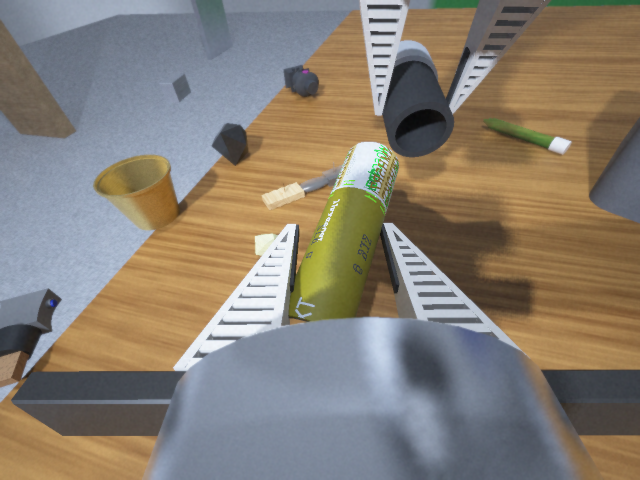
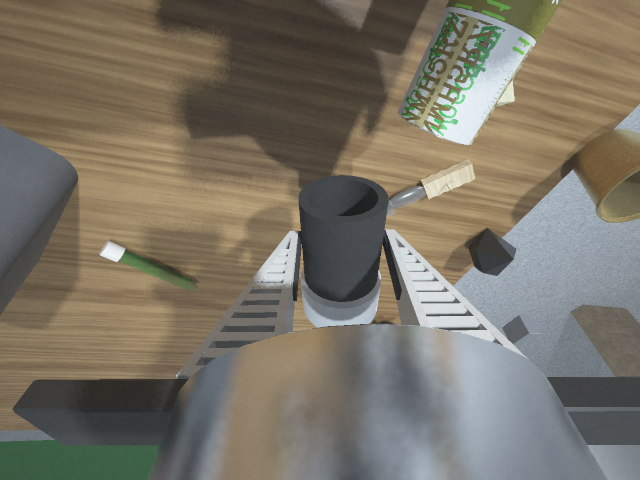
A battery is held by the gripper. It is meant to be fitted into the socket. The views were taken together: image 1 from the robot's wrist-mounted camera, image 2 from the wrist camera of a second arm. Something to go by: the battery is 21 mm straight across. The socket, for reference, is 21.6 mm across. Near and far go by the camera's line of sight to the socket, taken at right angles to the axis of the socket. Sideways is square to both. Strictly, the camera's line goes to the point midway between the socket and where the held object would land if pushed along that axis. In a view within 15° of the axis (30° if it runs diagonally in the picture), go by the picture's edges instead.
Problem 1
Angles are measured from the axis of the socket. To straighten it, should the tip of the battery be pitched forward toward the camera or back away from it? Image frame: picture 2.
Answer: The tip should be pitched back away from the camera.
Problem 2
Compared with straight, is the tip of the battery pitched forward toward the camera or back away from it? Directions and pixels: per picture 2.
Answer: The tip is pitched forward toward the camera.
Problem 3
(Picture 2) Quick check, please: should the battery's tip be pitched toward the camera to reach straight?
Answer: No
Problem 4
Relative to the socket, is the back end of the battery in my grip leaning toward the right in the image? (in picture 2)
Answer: Yes
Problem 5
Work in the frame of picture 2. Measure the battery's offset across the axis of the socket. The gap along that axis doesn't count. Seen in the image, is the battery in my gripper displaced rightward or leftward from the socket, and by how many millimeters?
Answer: Rightward, 23 mm
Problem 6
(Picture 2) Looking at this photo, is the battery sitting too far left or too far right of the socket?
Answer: It's sitting too far right.
